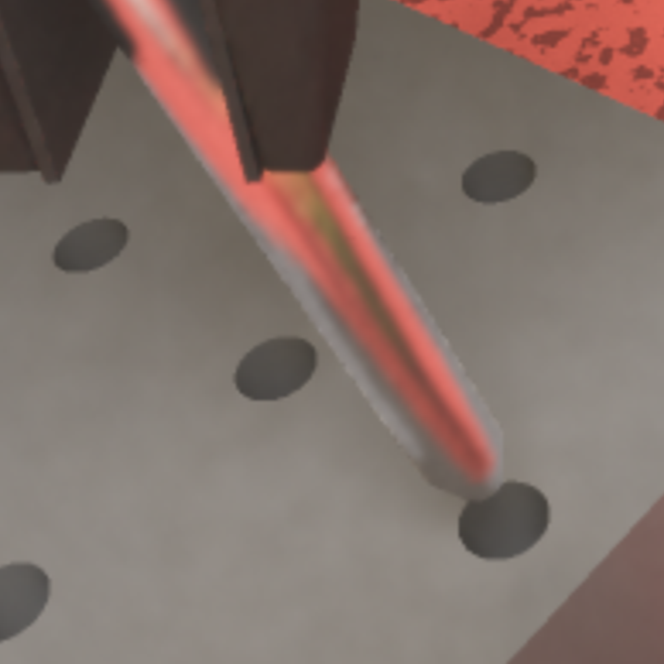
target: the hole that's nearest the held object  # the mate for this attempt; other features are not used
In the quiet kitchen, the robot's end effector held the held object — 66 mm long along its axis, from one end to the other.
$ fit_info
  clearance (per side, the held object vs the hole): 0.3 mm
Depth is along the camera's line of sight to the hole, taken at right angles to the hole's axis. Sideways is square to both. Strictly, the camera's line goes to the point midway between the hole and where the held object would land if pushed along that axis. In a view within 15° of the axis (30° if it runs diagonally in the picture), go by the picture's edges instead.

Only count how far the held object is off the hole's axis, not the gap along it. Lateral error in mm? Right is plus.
-0.7 mm
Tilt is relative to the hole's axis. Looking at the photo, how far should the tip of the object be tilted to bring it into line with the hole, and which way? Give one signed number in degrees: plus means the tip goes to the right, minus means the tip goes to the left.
-9°
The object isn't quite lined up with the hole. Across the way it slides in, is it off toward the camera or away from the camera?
toward
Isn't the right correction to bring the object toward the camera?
No
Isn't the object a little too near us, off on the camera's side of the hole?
Yes
